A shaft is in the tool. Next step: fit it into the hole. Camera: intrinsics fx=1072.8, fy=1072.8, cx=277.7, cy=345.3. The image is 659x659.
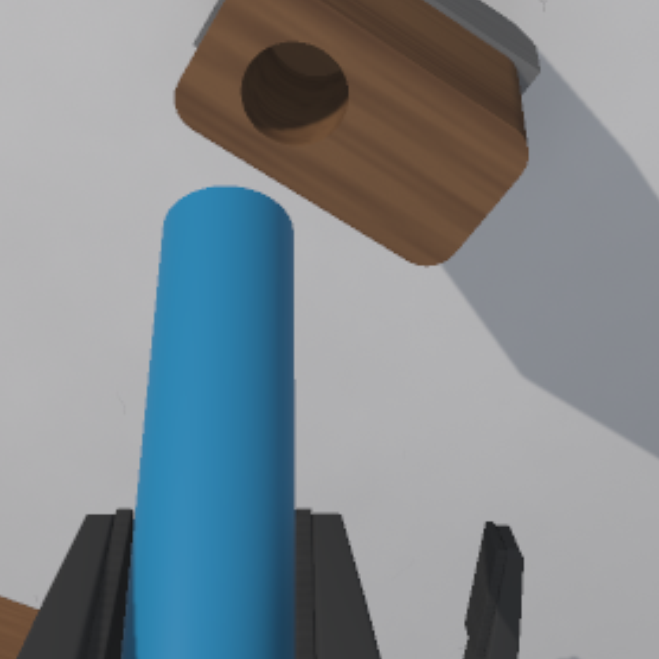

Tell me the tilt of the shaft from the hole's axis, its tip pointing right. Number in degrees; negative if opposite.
-12
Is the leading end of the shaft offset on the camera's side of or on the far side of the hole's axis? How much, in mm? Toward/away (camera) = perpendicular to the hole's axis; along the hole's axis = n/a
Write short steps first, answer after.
Tip at (228, 233), hole at (294, 95)
Gap along the axis ≈ 50.1 mm
Pushed straight in, it lands at (270, 115)
Its miss has a component of 27.5 px away from the camera
Scale that way ≈ 4.63 px/mm
Offset = 27.5 / 4.63 = 5.9 mm
So: Far side, 5.9 mm
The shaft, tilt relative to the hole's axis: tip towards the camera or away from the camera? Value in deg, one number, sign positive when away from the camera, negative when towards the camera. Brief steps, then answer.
Tip at (228, 233)
50 mm back along its center line: (216, 497)
If it were straight, that would be at (161, 420)
The difference has a component of 70.9 px away from the camera
At about 5.59 px/mm, that's 70.9 / 5.59 = 12.7 mm
Its tail end leans asin(12.7 / 50) = 15° that way, so its tip points towards the camera
So: -15
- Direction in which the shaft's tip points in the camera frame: [0.01, -0.79, 0.61]
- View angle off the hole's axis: 23°
